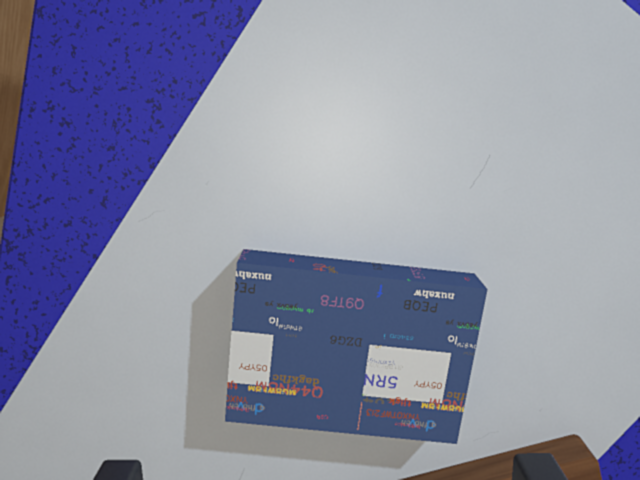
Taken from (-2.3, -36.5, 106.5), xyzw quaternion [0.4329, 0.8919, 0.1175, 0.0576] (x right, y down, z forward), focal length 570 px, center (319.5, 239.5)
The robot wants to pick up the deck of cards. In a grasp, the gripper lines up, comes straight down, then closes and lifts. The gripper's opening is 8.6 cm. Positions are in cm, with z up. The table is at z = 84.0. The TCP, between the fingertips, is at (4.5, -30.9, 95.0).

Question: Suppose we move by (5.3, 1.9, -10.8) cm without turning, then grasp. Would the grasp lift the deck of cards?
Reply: No

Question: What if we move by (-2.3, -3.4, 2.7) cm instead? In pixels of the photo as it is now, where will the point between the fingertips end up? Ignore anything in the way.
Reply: (256, 381)

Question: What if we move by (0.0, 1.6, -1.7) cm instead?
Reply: (372, 465)
